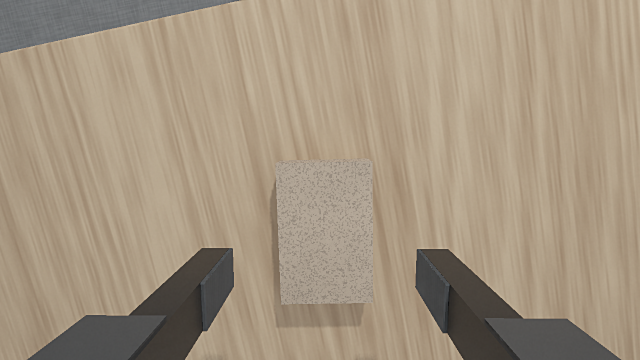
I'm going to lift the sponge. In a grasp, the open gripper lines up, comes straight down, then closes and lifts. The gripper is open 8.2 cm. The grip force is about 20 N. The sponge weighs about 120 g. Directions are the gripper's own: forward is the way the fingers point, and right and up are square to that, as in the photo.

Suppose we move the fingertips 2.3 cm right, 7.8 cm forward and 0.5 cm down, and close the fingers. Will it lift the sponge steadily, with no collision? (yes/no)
no

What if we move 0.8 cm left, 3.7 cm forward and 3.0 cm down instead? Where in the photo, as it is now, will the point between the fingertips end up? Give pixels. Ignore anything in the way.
(309, 293)

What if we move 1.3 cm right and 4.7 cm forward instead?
(346, 237)

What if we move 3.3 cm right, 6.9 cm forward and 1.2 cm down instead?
(374, 244)

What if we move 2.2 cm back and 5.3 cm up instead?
(324, 152)

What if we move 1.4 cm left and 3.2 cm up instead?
(293, 197)

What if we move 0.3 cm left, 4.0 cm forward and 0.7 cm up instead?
(318, 228)

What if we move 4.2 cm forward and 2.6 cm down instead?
(324, 282)

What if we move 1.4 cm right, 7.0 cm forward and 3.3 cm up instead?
(345, 176)
